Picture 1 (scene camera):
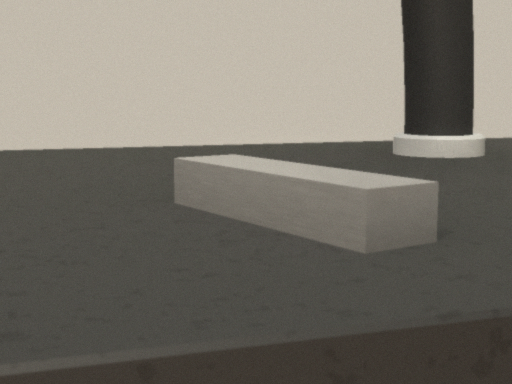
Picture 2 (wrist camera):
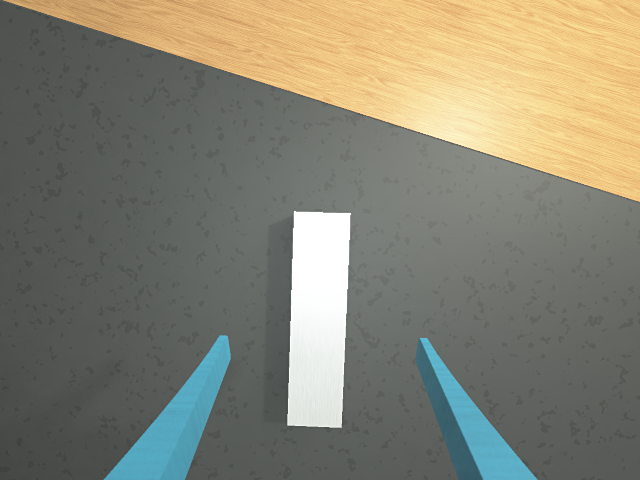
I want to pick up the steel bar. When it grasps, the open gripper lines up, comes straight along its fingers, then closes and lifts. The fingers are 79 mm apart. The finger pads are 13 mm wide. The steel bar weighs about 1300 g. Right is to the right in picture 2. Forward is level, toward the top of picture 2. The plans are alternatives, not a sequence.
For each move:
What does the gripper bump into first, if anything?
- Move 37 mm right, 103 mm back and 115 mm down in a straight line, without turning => The steel bar
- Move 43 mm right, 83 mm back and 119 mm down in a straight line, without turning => The steel bar
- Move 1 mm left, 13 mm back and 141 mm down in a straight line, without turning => The table
